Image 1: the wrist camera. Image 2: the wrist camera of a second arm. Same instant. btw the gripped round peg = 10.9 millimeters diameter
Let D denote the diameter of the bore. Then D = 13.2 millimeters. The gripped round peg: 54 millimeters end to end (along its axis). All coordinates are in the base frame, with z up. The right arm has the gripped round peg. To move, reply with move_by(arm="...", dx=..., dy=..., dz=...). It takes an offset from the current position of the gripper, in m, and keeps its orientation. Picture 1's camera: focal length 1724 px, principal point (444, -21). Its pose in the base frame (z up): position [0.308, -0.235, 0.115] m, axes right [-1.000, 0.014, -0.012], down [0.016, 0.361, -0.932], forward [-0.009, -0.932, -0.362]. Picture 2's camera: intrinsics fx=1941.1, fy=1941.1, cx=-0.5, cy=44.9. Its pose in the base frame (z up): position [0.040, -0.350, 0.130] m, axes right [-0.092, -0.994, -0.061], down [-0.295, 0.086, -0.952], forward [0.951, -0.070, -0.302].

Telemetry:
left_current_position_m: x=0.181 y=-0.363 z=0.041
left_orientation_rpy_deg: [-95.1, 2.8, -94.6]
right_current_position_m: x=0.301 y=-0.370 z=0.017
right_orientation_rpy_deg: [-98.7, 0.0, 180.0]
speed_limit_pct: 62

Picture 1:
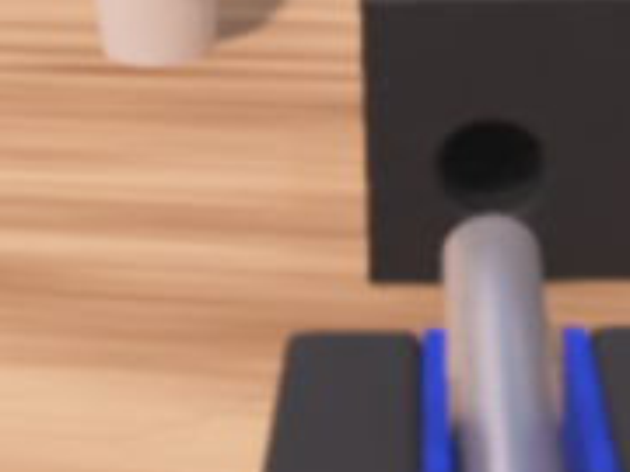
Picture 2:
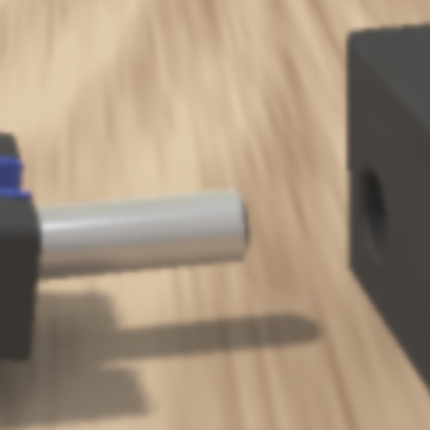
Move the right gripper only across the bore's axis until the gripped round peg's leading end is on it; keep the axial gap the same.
move_by(arm="right", dx=-0.001, dy=0.000, dz=0.000)
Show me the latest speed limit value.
62%
